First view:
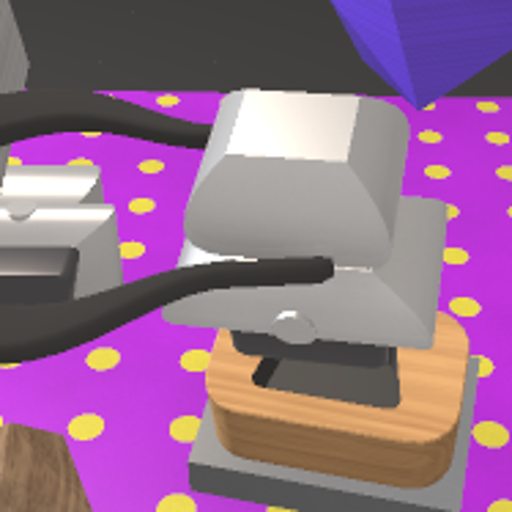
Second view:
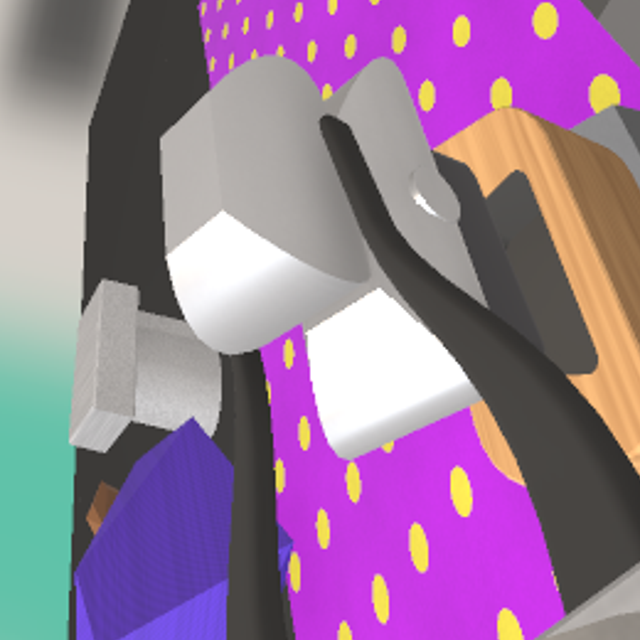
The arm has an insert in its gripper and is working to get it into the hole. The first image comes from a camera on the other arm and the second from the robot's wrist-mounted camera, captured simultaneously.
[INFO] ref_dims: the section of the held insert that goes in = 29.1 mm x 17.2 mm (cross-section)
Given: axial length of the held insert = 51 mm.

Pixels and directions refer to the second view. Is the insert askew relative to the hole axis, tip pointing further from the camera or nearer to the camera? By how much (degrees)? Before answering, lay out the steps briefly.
If it were straight, the insert would be seen about 46° from end-on
It's seen about 44° from end-on
Its tail end leans 46 - 44 = 2° nearer to the camera, so its tip points further from the camera
Final answer: further, 2 deg

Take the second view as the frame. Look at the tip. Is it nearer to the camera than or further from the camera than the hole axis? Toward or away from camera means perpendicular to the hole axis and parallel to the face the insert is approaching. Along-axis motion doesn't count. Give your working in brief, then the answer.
The second view: tip at [467, 275], hole at [516, 277]
The first view: tip at [316, 326], hole at [332, 360]
Let g be the gap along the axis, d the offset away from the second view's camera, and s the offset downward in the second view
s ≈ 2.5 mm
In the second view it looks 6.2 mm out along the axis: 0.69 g + 0.73 d - 0.01 s = 6.2
In the first view it looks -2.8 mm across the axis (right is positive): 0.75 d - 0.67 s = -2.8
Solving: g = 10.6 mm, d = -1.5 mm
Final answer: nearer

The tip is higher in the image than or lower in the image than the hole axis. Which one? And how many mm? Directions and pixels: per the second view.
lower, 2.5 mm
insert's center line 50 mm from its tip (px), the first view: [294, 129]
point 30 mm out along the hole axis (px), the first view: [329, 264]
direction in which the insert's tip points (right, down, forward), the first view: [0.08, 0.61, 0.79]
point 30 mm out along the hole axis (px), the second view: [362, 213]
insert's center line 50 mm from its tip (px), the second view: [193, 173]
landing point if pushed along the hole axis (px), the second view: [522, 298]
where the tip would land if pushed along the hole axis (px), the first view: [317, 357]

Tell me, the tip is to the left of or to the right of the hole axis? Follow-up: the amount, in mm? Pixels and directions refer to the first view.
left, 2.8 mm

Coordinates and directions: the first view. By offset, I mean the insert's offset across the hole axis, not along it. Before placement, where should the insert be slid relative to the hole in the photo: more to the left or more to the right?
It should be slid more to the right.
